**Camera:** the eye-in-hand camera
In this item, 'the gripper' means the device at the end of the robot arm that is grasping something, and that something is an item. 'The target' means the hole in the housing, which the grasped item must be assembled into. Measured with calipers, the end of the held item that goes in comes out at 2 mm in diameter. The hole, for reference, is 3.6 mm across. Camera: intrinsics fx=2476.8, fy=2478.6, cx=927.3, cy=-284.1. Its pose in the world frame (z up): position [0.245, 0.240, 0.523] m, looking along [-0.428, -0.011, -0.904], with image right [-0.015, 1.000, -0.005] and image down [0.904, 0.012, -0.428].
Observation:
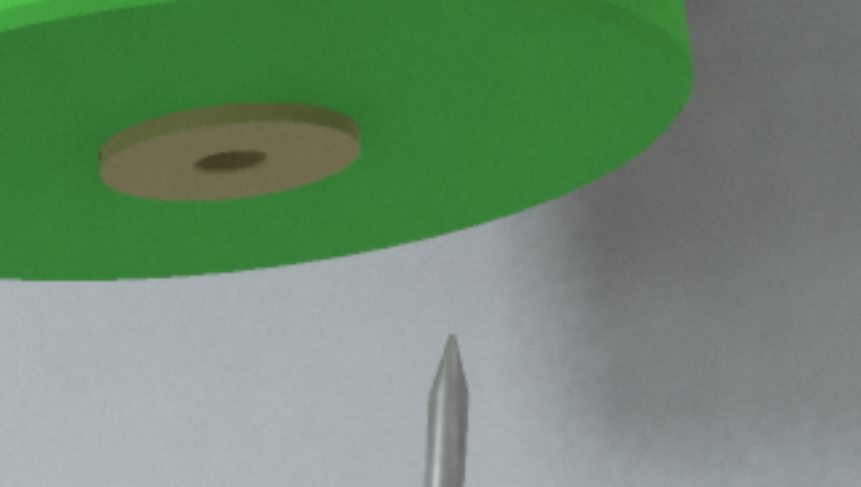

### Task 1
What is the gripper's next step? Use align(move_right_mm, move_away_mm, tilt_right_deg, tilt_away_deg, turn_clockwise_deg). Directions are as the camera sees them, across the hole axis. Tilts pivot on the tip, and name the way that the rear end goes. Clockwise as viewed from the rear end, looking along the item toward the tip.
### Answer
align(-10.4, 2.5, 8, -2, 0)

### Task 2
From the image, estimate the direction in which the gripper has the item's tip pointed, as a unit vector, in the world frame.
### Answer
[-1.00, -0.04, 0.00]

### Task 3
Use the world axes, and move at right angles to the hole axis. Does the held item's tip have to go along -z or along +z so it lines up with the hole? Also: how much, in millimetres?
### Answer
0.4 mm -z

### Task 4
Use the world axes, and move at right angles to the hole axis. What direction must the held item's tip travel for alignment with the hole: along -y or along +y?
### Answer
-y

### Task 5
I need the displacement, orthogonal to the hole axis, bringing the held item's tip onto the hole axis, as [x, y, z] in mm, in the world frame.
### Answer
[2.0, -10.5, -0.4]

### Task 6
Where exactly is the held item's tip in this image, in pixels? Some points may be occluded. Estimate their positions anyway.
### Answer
(452, 334)

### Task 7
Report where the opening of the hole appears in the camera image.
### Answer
(232, 162)

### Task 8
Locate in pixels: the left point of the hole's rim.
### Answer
(196, 166)

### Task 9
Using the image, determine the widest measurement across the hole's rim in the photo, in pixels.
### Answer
71

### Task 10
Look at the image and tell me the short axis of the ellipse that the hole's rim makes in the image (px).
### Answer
20

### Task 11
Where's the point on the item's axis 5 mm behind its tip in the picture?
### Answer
(446, 436)

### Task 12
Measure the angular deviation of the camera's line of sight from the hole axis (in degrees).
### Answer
73

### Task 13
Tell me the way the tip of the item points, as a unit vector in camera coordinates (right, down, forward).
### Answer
[-0.02, -0.91, 0.42]

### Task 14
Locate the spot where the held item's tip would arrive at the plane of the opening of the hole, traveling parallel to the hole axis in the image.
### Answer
(433, 125)

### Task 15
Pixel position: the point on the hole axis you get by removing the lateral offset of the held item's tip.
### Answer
(244, 373)
